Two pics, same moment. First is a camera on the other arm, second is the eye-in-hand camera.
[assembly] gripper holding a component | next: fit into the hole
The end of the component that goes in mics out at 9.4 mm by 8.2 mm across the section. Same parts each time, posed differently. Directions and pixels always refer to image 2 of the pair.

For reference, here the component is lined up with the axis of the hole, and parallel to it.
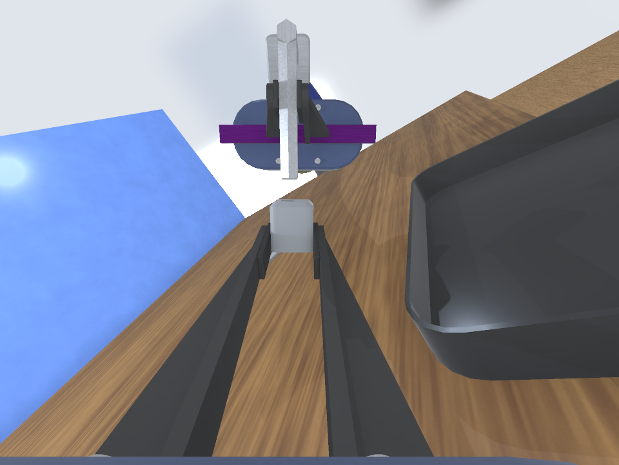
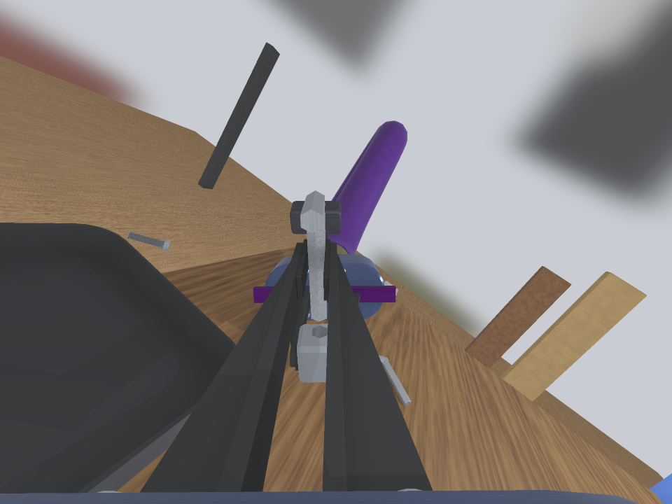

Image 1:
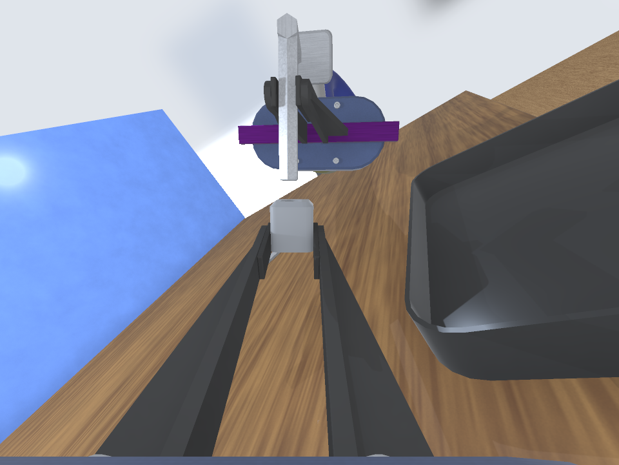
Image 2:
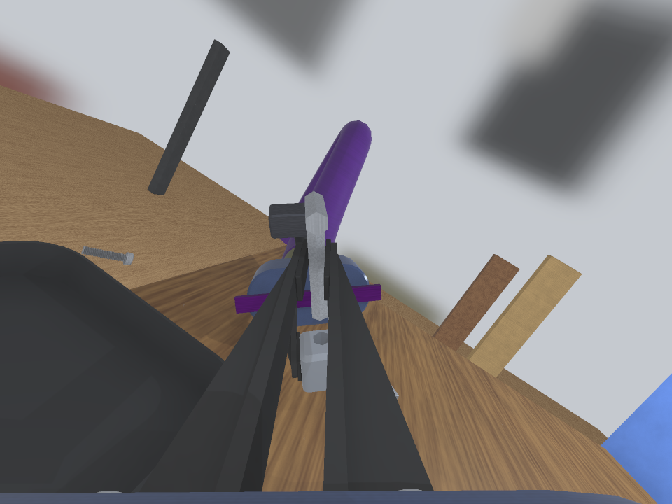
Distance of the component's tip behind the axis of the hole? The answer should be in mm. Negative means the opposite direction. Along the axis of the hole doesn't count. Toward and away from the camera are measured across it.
6.6

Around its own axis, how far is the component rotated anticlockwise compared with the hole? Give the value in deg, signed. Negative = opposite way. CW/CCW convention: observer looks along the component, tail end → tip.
-2

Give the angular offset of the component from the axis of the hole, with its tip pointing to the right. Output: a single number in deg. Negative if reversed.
1

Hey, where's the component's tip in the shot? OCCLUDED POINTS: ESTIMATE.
[319, 315]

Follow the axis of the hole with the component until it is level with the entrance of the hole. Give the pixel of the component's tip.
[320, 329]

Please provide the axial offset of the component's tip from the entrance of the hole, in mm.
9.9

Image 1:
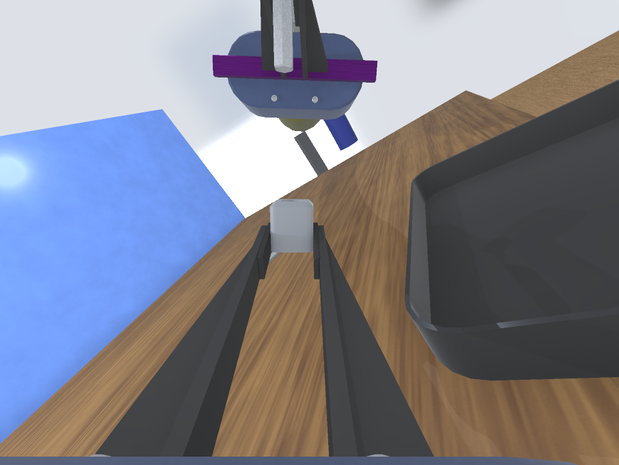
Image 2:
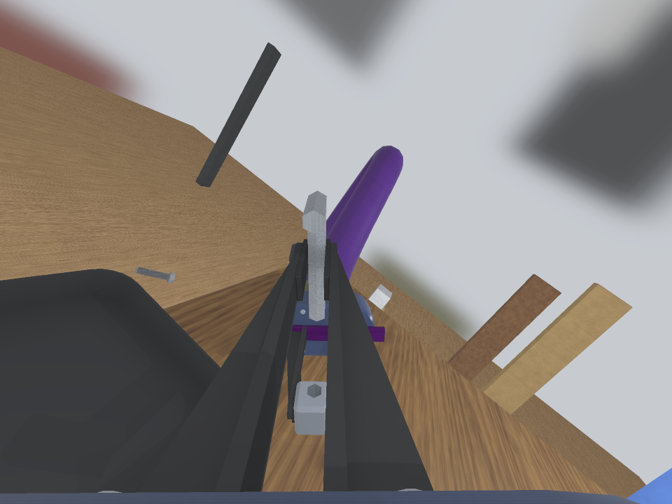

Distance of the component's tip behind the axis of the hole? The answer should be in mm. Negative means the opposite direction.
0.1

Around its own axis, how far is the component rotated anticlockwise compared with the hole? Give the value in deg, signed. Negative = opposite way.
0

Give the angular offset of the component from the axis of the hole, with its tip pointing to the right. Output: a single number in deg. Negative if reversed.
0

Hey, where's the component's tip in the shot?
[317, 316]

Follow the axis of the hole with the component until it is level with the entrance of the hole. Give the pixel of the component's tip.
[317, 390]

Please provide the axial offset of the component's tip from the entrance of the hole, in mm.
59.4
